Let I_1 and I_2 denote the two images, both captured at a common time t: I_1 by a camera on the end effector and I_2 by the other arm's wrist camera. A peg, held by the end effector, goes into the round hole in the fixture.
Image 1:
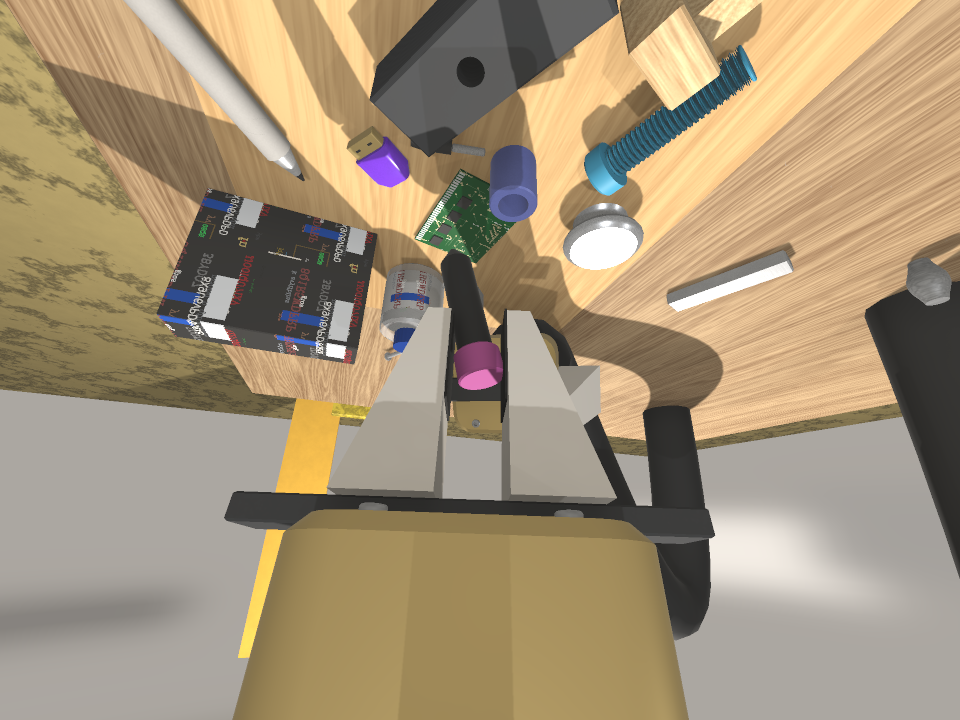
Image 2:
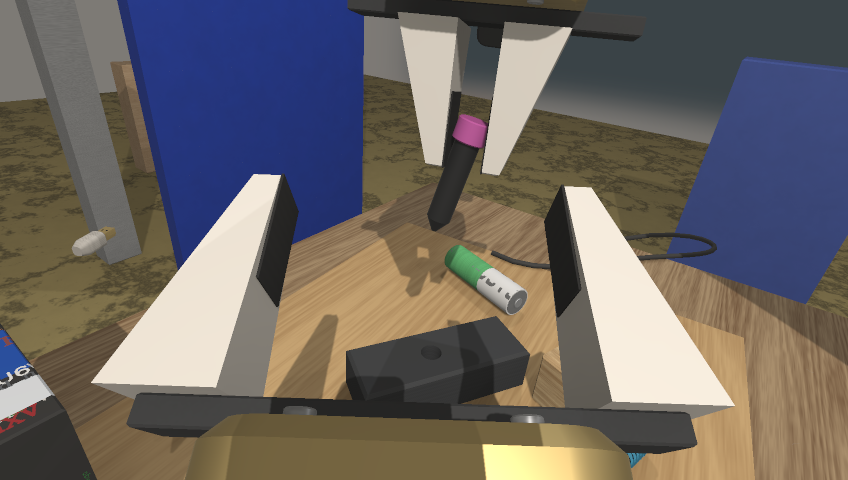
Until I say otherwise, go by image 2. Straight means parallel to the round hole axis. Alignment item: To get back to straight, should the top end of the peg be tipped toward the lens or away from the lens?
The top end should be tipped 3° toward the lens.
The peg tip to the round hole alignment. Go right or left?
Right
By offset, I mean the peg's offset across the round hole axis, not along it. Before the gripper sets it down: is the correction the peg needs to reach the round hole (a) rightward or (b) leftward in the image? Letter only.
a
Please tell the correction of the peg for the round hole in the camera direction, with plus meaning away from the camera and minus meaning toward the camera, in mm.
+9.6 mm
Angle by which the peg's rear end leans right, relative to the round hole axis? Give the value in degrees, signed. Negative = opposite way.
14
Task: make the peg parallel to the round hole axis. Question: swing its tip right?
Yes
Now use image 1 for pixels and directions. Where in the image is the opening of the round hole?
(470, 72)
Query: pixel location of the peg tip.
(452, 251)
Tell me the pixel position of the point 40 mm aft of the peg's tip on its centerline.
(476, 352)
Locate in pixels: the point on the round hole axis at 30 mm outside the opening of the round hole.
(467, 125)
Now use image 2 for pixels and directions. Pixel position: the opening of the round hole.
(431, 352)
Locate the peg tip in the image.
(433, 230)
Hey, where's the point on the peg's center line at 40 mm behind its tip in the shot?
(467, 142)
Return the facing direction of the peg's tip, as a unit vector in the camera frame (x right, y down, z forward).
[-0.32, 0.85, 0.42]
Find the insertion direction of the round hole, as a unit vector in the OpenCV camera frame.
[-0.08, 0.88, 0.47]
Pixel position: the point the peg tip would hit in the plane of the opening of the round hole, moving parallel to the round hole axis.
(420, 364)
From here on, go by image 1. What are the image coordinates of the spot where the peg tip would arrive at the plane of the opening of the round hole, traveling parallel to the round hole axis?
(463, 99)
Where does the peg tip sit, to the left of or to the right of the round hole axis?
Left
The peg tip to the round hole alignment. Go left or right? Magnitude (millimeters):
Right, 1.9 mm
